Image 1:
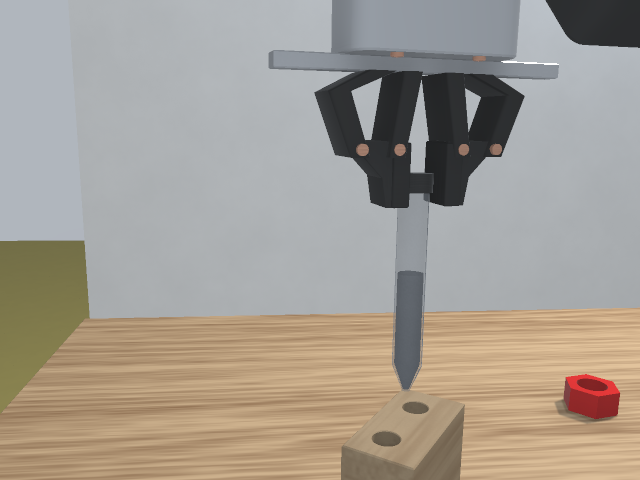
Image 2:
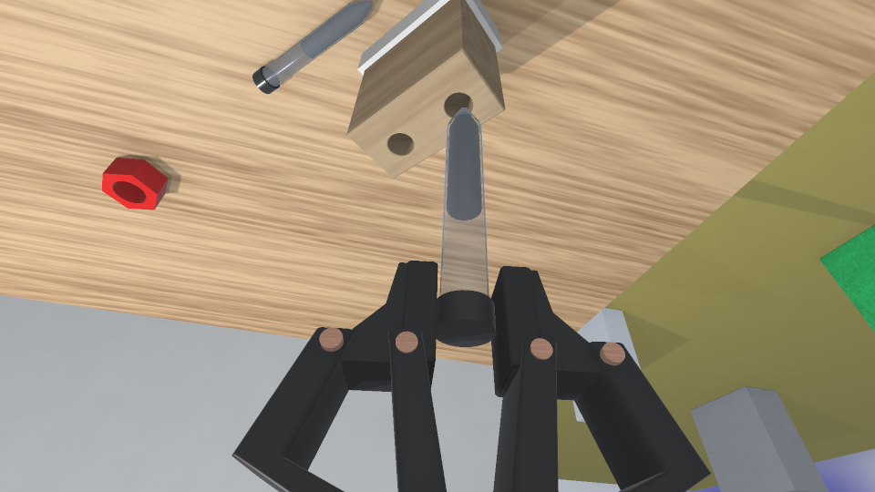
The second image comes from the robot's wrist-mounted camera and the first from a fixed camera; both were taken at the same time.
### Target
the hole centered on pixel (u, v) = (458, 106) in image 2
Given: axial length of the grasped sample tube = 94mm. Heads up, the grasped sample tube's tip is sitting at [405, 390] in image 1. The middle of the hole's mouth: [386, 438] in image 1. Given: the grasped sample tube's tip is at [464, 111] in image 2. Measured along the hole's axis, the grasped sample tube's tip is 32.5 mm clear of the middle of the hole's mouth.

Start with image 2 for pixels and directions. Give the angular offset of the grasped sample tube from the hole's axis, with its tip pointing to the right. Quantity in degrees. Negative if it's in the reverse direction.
1.4
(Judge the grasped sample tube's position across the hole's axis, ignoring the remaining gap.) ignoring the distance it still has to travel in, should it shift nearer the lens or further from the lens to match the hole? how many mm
further from the lens, 17.2 mm
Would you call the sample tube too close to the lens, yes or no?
Yes
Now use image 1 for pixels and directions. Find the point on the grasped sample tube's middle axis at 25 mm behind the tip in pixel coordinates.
[408, 334]
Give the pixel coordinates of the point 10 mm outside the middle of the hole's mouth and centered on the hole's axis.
[386, 418]
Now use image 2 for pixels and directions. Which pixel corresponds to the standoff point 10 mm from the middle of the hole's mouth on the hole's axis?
[459, 118]
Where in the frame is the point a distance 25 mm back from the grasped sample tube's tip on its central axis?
[464, 152]
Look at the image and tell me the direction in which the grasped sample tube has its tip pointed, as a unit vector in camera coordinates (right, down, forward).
[0.04, -0.79, 0.62]
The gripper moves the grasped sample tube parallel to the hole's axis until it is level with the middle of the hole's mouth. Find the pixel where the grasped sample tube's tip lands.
[462, 70]
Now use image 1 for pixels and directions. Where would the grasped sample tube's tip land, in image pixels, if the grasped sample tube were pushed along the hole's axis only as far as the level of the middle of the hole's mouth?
[402, 457]
